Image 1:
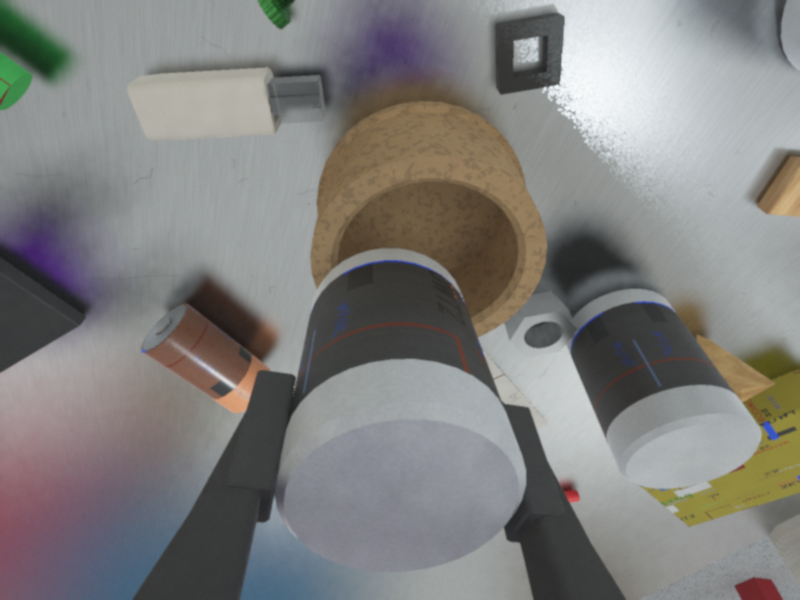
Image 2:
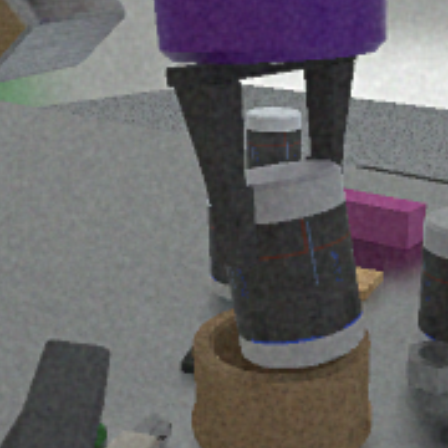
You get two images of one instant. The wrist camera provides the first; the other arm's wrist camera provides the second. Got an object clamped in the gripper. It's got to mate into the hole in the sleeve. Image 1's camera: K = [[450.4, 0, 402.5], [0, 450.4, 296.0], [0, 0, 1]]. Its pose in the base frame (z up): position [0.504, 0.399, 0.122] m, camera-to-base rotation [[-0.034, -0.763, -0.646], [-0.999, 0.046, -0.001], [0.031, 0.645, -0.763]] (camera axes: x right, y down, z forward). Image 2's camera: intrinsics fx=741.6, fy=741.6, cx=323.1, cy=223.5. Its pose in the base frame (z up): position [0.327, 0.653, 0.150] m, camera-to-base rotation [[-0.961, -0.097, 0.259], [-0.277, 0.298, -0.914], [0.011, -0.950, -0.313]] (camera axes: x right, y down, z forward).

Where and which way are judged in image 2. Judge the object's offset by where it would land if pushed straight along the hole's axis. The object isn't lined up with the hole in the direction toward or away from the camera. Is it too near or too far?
Too near

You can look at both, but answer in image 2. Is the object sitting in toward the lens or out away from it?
in

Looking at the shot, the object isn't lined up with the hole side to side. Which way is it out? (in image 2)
Right

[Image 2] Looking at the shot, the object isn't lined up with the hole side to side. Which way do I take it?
Left

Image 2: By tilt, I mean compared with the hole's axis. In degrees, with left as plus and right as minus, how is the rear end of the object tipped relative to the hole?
+9°

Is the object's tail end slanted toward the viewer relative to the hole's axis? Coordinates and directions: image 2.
no

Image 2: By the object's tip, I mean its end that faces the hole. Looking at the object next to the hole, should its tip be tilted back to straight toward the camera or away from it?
Its tip should be tilted back away from the camera.
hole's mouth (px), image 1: (428, 268)
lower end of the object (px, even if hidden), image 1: (388, 315)
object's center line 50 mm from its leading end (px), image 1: (397, 431)
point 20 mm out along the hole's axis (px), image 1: (433, 311)
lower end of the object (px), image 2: (304, 344)
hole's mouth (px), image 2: (282, 337)
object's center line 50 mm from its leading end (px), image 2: (283, 221)
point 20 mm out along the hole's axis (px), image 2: (281, 293)
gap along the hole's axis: 5.7 mm
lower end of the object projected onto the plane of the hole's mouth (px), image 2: (304, 357)
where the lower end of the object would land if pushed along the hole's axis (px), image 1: (388, 303)

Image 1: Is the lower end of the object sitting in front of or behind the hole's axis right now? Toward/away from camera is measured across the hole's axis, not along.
behind

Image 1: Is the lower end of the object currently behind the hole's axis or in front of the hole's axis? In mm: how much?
behind, 13.5 mm
